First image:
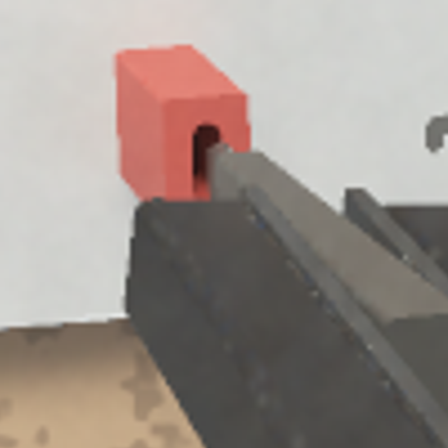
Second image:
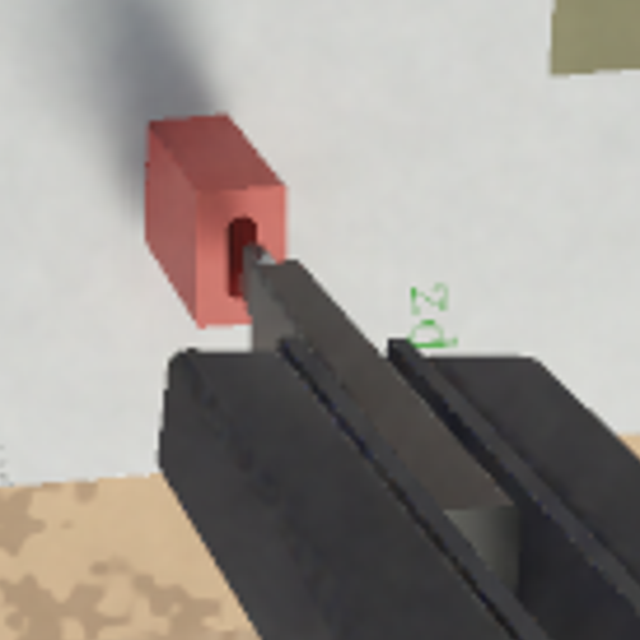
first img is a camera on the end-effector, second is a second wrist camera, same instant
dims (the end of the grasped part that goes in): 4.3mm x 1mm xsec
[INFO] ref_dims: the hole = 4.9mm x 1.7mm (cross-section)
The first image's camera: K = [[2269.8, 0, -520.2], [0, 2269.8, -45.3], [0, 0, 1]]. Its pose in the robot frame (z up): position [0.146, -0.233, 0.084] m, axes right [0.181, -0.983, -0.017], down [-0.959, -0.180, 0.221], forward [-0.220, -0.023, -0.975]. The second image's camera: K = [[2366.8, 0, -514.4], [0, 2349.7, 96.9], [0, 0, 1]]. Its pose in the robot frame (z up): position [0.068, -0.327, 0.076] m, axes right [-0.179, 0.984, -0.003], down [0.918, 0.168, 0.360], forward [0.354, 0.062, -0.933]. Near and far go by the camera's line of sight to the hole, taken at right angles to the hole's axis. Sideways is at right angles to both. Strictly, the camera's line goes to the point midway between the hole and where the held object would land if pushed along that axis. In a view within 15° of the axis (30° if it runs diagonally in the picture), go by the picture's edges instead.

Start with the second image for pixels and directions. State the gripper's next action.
It's lined up and straight, so slide it straight in.
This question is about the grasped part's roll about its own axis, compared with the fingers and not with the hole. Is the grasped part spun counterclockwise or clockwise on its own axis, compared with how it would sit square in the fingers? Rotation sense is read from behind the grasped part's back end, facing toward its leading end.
counterclockwise
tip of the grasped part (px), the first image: (215,172)
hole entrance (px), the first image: (207,165)
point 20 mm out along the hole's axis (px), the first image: (331,295)
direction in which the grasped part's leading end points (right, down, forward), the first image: [0.02, -0.22, 0.98]
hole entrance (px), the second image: (241,258)
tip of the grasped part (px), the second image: (248,269)
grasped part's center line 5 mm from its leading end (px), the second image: (277,311)
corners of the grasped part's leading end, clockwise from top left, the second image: (242,245), (256,243), (255,294), (241,295)
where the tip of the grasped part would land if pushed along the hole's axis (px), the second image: (241,258)
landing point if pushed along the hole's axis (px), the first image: (207,164)
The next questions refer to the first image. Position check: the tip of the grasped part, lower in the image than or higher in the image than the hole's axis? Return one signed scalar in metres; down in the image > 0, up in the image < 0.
0.000
